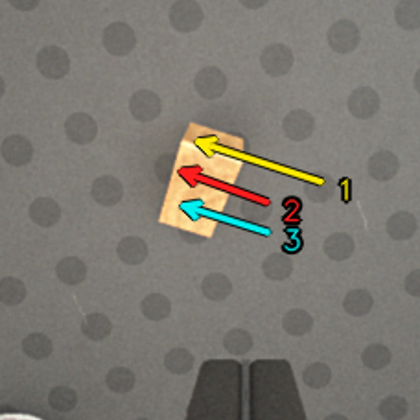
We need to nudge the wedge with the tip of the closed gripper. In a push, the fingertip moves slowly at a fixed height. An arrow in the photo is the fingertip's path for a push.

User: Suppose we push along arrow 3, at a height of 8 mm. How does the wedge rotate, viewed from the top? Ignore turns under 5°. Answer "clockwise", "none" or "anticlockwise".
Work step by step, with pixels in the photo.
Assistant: The push goes from [267, 232] to [183, 205].
In the photo, it goes mostly left.
The center of mass is at [203, 173]. Projected to the push's height, it's at [204, 169].
The push's line passes below the center of mass.
Pushing left, below the center of mass, turns it clockwise.
Answer: clockwise
